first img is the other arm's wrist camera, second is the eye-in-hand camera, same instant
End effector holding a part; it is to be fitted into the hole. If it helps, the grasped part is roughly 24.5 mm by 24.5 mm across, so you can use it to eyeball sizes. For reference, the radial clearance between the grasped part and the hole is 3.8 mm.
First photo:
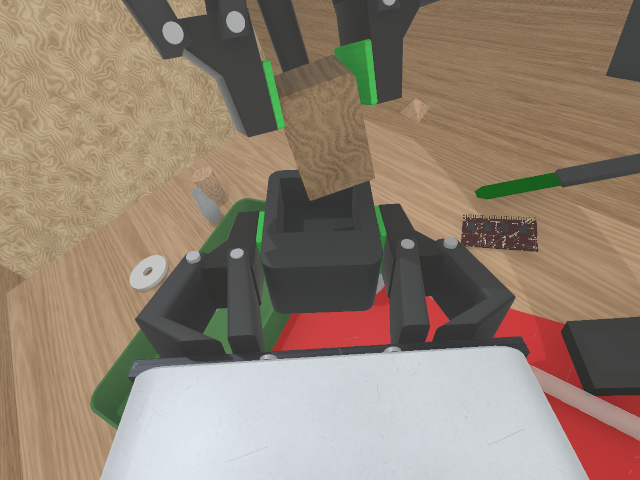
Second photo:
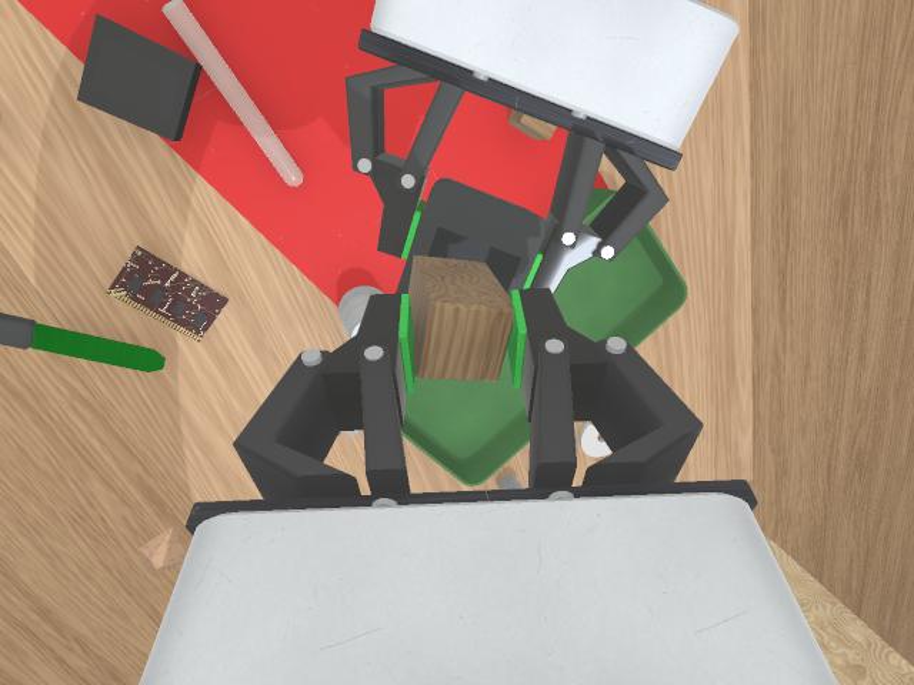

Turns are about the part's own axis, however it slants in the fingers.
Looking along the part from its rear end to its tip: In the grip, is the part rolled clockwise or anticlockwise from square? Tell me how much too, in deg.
clockwise, 12°

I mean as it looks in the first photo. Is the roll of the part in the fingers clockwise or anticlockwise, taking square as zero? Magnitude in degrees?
clockwise, 12°

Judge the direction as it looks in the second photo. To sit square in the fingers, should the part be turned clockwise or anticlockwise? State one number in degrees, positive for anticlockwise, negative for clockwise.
12

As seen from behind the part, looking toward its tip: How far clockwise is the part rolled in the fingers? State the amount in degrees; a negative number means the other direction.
12
